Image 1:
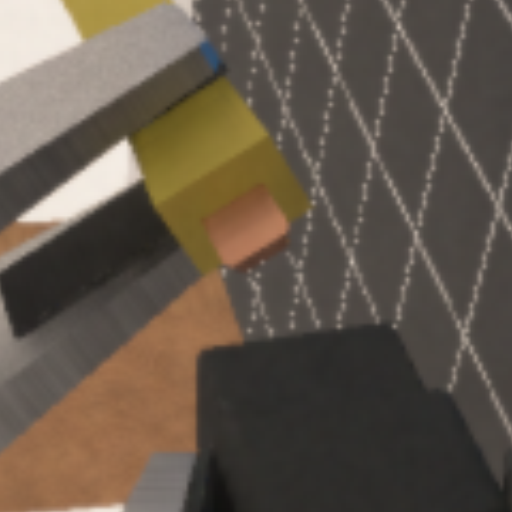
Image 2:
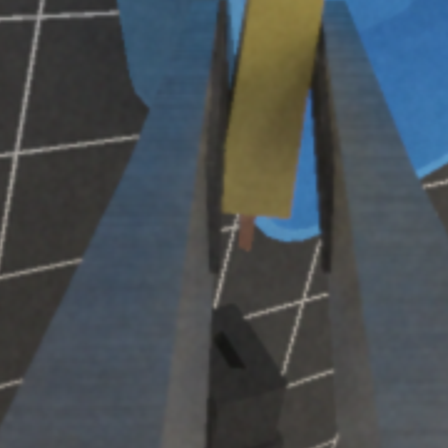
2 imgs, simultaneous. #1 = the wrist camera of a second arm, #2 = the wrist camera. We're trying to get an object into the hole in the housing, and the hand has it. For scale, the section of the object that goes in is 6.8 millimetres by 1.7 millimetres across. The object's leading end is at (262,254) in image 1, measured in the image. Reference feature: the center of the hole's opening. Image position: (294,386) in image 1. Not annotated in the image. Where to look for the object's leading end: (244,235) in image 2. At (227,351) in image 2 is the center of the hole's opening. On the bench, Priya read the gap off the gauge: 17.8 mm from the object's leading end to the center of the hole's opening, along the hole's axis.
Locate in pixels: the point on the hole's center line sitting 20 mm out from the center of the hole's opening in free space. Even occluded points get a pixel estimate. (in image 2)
(254,232)

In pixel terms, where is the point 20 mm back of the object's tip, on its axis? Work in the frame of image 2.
(264,111)

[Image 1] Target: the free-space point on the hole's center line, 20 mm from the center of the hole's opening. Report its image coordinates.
(233,243)

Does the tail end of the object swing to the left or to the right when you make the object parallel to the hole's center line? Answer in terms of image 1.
right

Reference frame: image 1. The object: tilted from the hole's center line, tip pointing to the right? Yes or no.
yes

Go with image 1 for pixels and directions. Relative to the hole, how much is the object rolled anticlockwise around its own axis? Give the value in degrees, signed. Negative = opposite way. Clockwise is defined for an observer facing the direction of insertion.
-28.6

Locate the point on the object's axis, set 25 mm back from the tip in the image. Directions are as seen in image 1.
(189,126)

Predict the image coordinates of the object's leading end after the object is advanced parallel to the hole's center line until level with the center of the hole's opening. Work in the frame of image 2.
(220,340)

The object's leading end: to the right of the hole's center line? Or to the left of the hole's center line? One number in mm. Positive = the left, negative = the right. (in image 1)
-2

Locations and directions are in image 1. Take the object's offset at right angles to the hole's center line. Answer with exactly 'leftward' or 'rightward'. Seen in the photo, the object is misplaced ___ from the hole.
rightward

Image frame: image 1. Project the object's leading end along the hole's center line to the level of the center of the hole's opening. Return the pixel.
(319,382)

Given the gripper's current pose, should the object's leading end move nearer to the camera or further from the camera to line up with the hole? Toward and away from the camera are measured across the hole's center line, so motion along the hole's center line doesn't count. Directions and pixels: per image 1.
nearer

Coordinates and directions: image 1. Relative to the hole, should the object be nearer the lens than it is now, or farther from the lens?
Nearer

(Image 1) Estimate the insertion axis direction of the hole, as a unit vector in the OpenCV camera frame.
[0.30, 0.62, -0.72]

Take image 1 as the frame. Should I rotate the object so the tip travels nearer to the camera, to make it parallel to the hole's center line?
no

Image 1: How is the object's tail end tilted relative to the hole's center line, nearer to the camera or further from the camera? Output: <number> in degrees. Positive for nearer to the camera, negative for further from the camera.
-3.6
